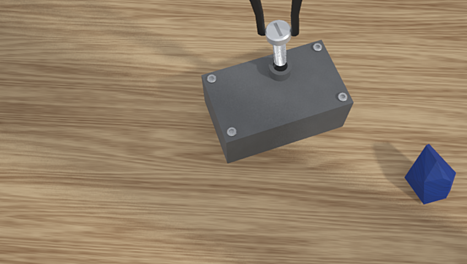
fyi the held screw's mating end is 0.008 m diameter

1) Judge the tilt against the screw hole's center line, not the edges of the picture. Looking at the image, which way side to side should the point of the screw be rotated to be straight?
Left

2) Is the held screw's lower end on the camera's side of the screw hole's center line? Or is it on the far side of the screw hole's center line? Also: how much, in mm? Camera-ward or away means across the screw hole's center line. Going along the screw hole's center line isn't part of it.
Far side, 1.6 mm

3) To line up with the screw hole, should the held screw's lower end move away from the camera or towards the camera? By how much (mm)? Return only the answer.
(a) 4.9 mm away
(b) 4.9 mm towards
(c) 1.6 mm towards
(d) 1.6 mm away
c

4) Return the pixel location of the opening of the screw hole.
(280,65)

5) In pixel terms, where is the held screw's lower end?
(280,61)

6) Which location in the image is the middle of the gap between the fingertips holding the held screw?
(278,34)

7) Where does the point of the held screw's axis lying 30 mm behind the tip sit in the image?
(278,31)

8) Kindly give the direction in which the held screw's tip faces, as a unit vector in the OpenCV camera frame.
[0.13, 0.43, 0.89]

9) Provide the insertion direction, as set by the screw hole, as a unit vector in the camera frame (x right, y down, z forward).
[0.01, 0.42, 0.91]

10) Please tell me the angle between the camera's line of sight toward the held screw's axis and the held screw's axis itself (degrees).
34°

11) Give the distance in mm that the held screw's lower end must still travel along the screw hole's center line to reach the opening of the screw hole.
2.4 mm

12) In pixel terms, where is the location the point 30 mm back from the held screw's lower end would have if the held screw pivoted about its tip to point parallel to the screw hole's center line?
(284,32)

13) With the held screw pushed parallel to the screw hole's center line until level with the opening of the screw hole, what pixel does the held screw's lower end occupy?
(280,63)

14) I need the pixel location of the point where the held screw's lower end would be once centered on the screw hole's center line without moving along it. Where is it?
(280,63)

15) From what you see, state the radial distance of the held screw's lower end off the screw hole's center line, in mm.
1.7 mm
